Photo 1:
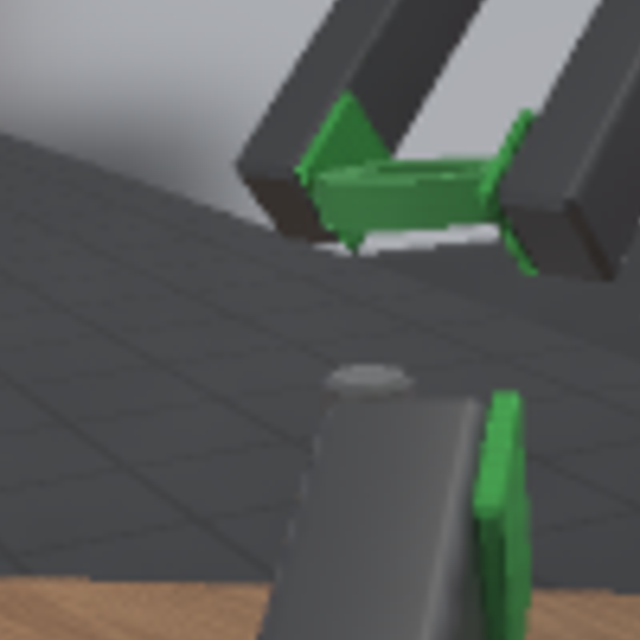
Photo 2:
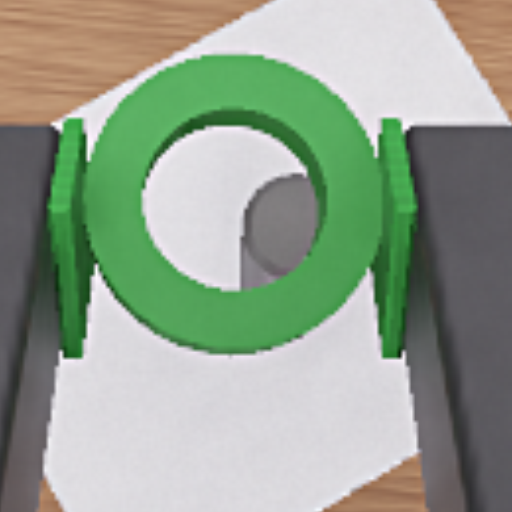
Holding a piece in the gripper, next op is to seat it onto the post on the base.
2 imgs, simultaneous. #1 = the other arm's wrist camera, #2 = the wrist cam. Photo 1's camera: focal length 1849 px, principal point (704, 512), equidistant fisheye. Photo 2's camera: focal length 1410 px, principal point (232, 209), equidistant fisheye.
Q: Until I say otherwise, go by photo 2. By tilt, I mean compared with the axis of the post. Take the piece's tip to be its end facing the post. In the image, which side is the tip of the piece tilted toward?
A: Left
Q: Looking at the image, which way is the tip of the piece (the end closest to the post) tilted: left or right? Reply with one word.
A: left
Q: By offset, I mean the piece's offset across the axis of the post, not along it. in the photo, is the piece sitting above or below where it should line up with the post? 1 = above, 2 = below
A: 2
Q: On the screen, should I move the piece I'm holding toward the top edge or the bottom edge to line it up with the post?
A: top
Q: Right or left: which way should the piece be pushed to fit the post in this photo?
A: It should be pushed to the right.
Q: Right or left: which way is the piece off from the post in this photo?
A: It's off to the left.
